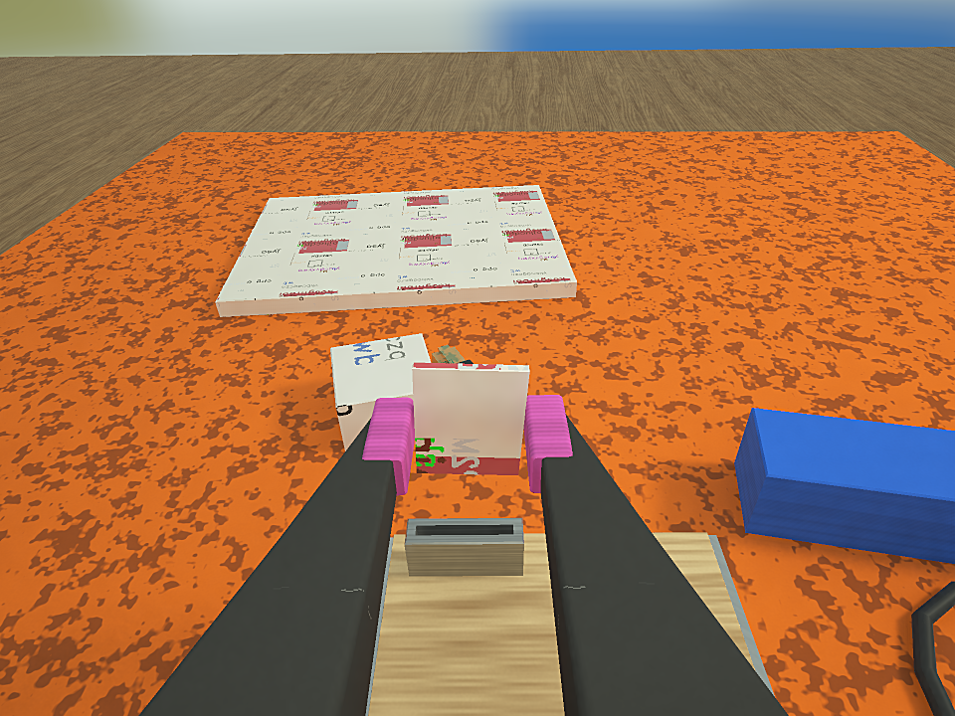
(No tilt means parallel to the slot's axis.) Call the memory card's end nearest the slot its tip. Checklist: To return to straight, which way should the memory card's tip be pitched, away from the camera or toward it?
The tip should be pitched 2° toward the camera.
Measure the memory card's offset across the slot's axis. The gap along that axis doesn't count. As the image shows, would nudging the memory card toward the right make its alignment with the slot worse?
Yes
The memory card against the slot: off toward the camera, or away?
away
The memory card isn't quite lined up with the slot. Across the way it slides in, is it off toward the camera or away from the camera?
away
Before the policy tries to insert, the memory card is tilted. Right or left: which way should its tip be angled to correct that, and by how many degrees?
Right, 3 degrees
